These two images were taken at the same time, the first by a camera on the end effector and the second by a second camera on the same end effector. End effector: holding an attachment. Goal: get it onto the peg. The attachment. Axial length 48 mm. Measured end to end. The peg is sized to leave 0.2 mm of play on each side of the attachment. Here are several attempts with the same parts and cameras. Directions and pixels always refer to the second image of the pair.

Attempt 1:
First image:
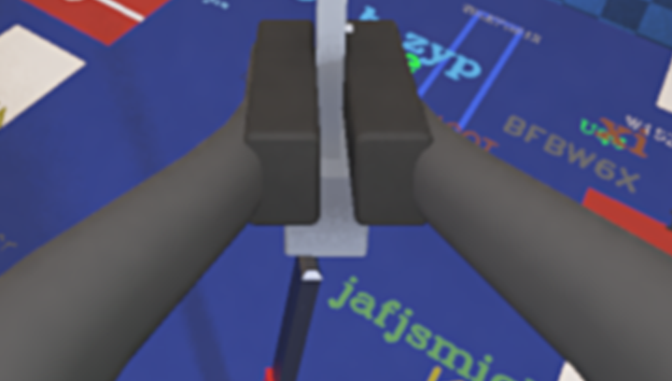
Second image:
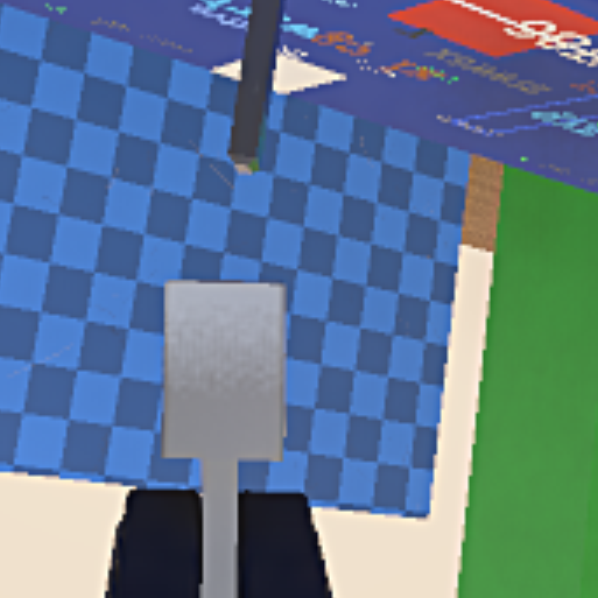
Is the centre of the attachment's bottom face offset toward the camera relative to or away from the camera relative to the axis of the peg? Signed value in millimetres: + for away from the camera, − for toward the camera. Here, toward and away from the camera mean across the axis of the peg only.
-2

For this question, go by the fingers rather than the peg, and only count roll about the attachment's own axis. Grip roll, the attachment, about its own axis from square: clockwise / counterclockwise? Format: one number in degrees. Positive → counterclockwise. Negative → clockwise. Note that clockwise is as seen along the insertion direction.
-1

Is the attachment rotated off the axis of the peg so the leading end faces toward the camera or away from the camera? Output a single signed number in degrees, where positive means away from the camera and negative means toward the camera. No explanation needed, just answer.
1
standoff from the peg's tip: 12 mm

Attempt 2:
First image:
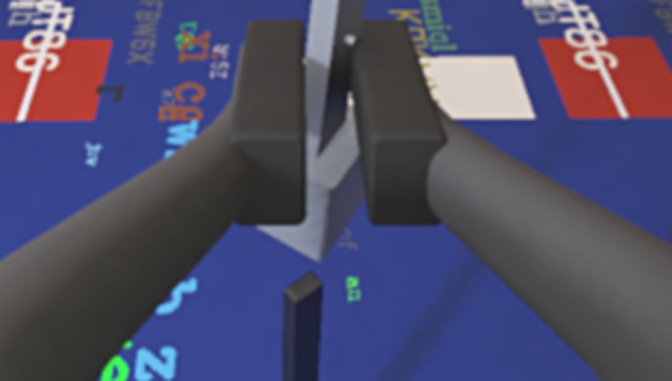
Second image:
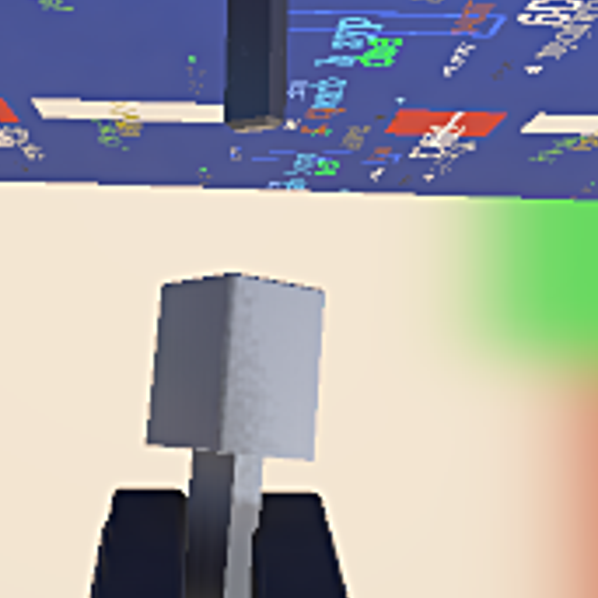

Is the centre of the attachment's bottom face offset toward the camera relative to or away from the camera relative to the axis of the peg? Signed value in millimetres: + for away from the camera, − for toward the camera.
1

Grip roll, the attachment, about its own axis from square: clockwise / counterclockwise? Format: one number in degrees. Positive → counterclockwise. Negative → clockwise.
-31

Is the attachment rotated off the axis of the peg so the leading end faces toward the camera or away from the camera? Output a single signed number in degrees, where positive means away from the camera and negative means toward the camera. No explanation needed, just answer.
4
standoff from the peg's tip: 16 mm

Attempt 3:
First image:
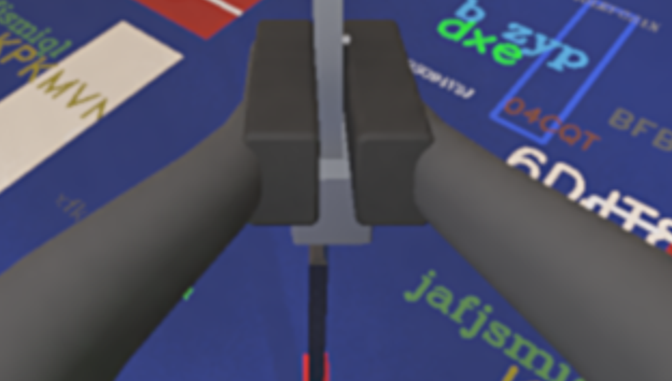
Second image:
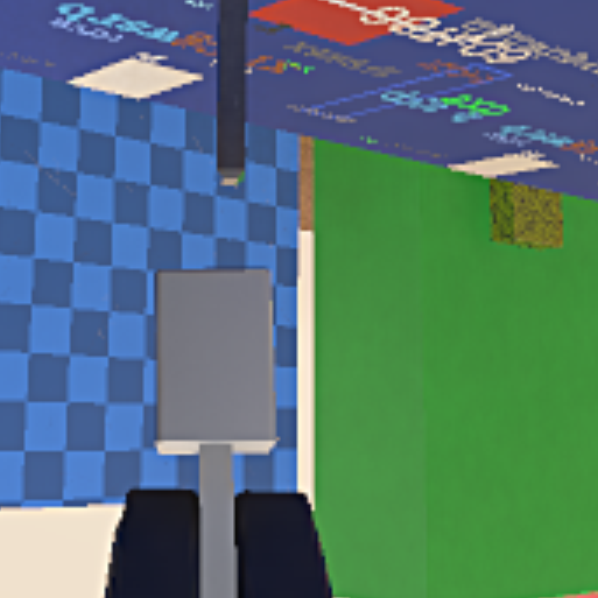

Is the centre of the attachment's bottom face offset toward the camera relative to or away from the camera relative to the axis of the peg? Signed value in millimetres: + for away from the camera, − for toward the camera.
0

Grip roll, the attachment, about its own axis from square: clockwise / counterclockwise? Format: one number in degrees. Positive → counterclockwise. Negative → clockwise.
0

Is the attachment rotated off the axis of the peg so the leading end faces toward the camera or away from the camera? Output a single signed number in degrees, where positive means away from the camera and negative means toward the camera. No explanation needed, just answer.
7
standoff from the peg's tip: 11 mm

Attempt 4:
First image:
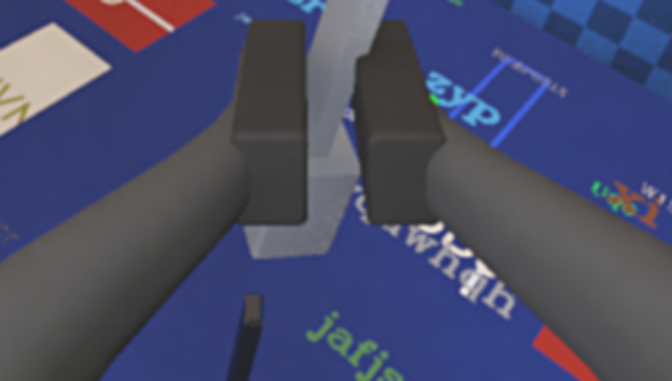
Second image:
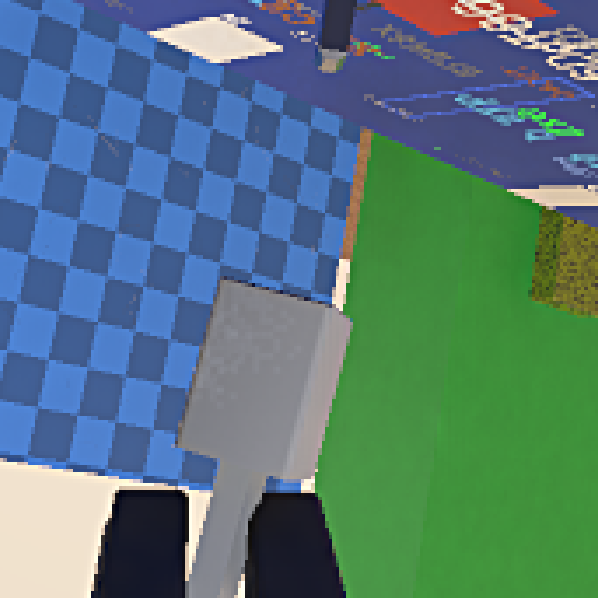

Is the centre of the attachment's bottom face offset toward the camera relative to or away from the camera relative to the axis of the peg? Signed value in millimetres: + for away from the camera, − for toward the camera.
-1

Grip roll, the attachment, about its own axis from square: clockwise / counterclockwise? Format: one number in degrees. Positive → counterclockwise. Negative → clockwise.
16

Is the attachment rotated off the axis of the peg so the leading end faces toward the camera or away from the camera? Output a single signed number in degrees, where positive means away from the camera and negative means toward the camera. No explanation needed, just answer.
-2
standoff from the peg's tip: 24 mm

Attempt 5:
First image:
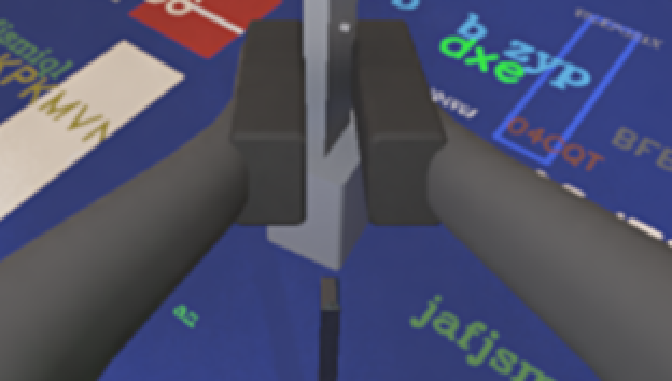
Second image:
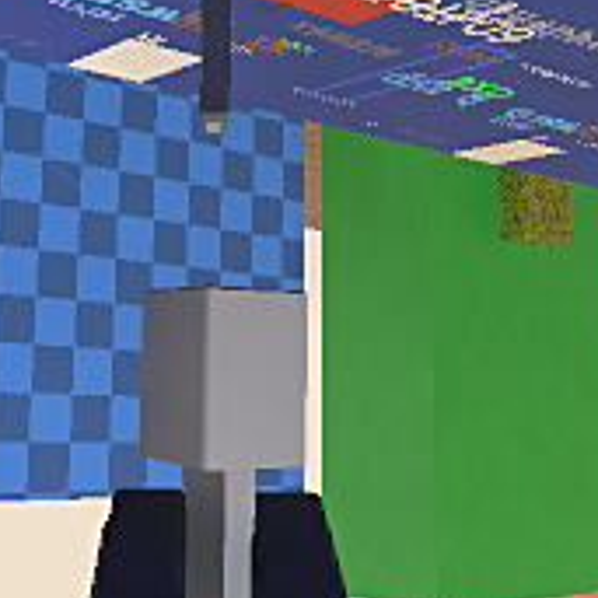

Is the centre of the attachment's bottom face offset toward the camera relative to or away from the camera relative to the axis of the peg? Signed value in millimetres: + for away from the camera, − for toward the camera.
0

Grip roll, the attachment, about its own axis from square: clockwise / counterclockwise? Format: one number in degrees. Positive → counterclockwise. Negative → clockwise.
-28

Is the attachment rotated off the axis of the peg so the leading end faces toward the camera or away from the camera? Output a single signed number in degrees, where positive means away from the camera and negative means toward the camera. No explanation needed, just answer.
-3
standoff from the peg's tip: 16 mm

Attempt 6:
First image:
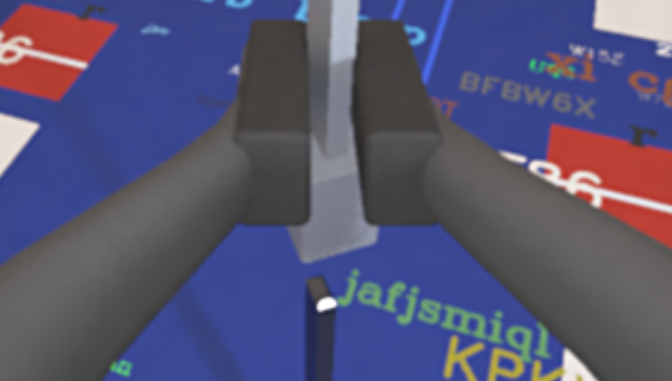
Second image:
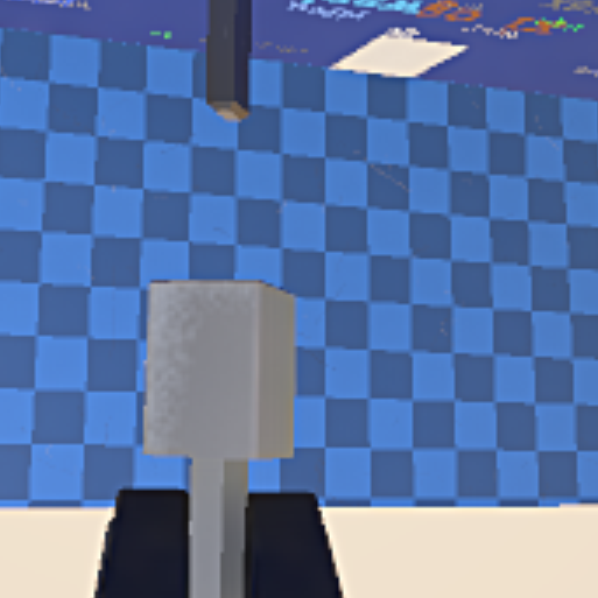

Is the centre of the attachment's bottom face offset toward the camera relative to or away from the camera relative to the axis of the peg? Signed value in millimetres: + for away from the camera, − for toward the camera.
0

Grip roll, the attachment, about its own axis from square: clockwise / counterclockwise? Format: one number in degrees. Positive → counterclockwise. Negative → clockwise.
20

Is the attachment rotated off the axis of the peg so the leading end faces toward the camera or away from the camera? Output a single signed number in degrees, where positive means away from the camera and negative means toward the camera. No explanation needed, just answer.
0
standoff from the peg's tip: 17 mm
